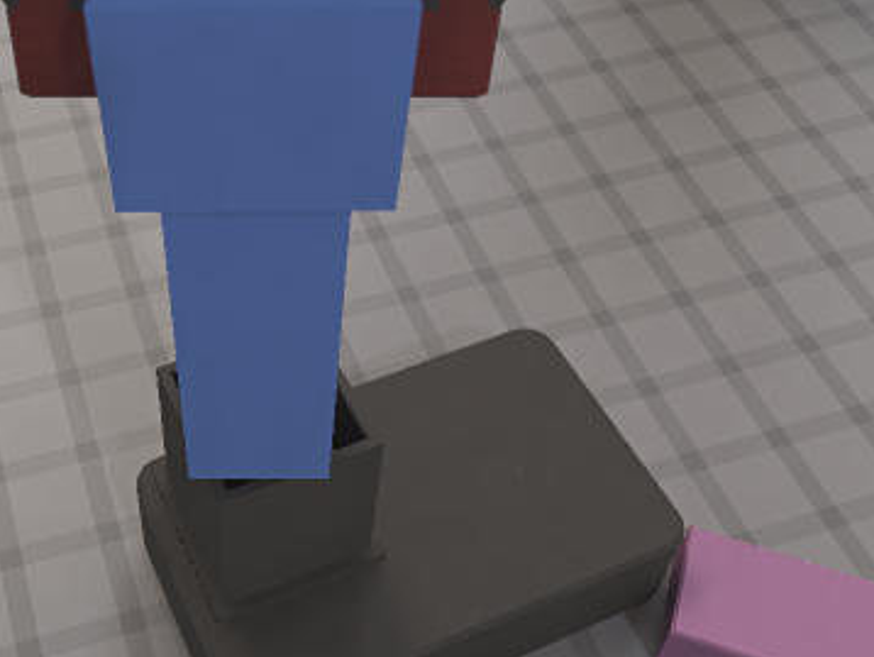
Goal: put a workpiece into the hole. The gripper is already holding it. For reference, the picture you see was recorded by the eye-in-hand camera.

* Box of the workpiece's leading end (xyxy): [189, 359, 328, 478]
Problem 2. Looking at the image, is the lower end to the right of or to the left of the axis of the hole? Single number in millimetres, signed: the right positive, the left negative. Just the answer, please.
-1.3
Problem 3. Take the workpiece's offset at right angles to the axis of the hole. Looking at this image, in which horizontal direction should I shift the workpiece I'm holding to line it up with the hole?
To the right.
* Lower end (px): (258, 417)
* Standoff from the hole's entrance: 2.7 mm
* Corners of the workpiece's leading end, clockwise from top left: (192, 360), (324, 359), (328, 478), (189, 478)
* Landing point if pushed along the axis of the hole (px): (258, 427)
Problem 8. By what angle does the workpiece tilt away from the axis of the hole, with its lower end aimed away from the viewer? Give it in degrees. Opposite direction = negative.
5
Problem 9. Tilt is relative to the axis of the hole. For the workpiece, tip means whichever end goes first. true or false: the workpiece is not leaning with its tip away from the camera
false
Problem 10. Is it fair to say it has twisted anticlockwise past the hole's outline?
No
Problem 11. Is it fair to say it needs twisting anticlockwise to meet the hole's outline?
Yes
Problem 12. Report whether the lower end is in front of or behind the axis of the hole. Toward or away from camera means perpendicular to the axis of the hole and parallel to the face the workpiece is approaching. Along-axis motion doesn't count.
In front
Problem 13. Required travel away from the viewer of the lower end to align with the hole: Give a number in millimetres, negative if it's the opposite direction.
4.2
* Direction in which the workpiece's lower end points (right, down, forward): [0.01, 0.59, 0.81]
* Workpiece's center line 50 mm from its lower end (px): (256, 205)
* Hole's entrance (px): (267, 404)
